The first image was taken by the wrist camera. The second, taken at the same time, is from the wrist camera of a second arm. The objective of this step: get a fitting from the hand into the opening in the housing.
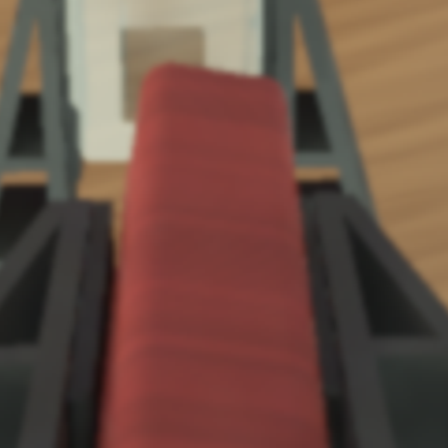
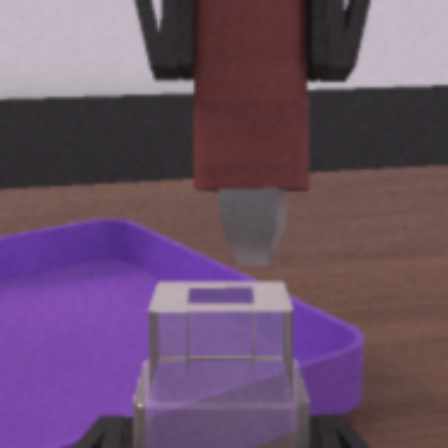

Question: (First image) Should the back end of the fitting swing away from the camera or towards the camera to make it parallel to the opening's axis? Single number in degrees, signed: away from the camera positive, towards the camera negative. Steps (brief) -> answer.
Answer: If it were straight, the fitting would be seen about 32° from end-on
It's seen about 25° from end-on
Its back end leans 32 - 25 = 7° towards the camera, so its leading end points away from the camera
Final answer: 7

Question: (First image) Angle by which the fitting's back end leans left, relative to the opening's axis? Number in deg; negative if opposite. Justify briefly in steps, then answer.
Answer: Leading end at (205, 100)
30 mm back along its center line: (205, 313)
If it were straight, that would be at (208, 366)
The difference has a component of 3.8 px left
At about 16.43 px/mm, that's 3.8 / 16.43 = 0.2 mm
Its back end leans asin(0.2 / 30) = 0° that way
Final answer: 0

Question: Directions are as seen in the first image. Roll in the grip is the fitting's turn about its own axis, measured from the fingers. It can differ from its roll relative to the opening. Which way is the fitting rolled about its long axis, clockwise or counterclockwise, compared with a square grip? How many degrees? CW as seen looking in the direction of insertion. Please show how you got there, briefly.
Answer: Across its leading end, its midline runs from (188, 97) to (222, 102)
Square in the fingers, that would run from (188, 100) to (222, 99)
So it's rolled about 10° clockwise
Final answer: clockwise, 10 degrees

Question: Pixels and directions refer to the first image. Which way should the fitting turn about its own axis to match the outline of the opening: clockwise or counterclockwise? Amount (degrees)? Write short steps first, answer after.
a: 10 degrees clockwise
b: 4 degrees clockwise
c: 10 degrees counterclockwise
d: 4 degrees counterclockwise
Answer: Across its leading end, its midline runs from (188, 97) to (222, 102)
Matched to the opening, that would run from (188, 100) to (222, 99)
So it's rolled about 10° clockwise
Final answer: c

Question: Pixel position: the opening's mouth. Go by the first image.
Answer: (162, 75)

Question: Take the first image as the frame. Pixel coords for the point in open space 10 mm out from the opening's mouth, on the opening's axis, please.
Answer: (160, 145)

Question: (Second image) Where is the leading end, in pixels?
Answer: (254, 264)

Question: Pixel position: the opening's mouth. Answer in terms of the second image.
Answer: (220, 295)

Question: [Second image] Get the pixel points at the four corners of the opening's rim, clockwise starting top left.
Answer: (188, 287), (252, 287), (255, 304), (186, 304)

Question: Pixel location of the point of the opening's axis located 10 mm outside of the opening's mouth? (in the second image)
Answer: (220, 198)

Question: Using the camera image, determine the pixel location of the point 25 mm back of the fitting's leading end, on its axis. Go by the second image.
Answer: (252, 24)

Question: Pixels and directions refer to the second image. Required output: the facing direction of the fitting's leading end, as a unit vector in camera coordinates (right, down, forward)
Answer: [0.01, 0.99, -0.11]

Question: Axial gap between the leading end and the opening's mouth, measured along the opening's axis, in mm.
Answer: 3.3 mm

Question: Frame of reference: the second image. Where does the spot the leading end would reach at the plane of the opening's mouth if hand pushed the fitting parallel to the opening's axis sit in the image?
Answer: (254, 296)

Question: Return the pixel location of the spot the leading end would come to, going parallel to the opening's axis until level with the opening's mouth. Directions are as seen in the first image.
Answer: (205, 78)
